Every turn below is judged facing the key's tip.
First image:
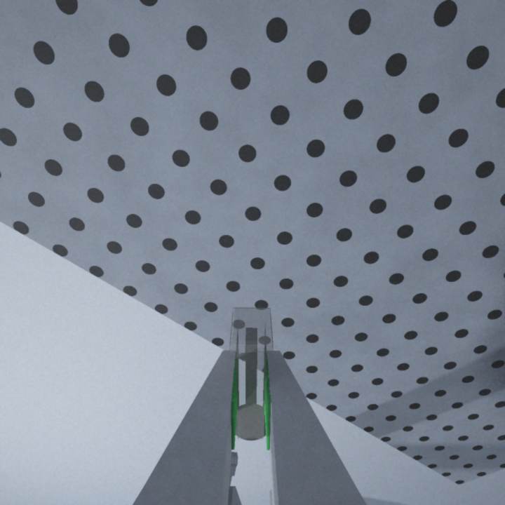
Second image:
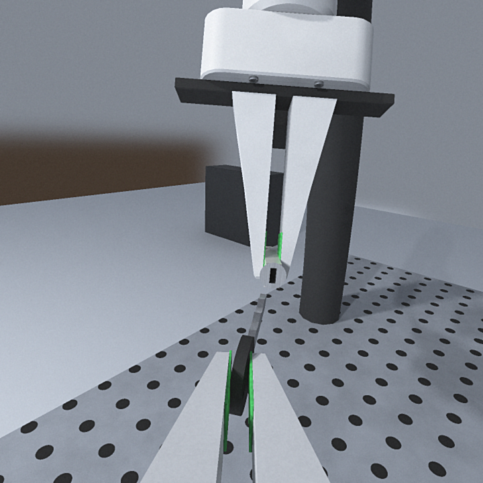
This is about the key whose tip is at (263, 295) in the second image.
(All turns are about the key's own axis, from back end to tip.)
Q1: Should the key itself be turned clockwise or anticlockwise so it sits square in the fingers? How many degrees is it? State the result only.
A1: 1° clockwise
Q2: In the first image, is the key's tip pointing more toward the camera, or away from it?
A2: Toward
